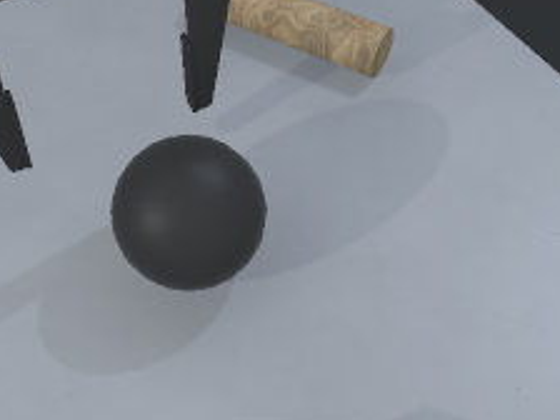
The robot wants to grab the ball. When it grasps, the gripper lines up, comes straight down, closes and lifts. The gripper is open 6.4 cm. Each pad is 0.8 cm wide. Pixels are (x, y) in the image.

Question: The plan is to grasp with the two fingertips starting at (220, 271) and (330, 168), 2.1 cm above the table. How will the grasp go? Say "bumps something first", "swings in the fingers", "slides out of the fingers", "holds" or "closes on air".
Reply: bumps something first
